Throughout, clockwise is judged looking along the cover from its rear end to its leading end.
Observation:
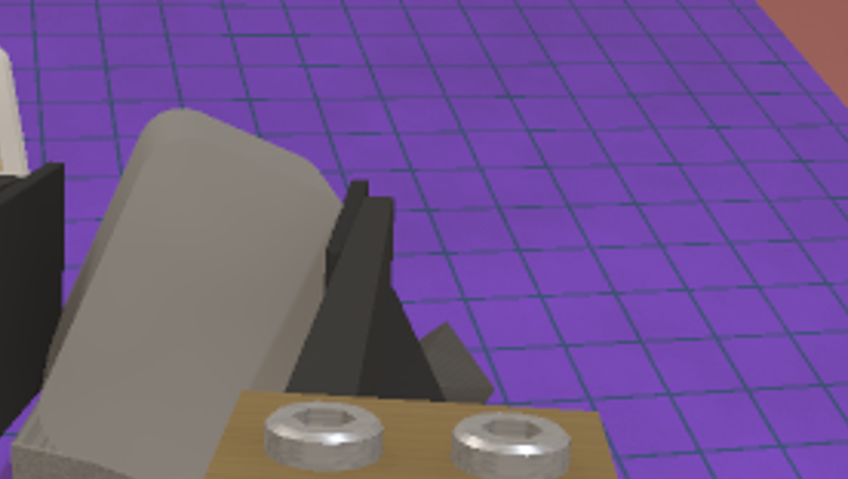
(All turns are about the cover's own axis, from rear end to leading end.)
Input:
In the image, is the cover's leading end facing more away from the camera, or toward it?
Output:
Away
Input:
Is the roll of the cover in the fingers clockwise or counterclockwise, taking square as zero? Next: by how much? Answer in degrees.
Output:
22° clockwise
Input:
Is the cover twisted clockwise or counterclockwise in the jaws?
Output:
Clockwise
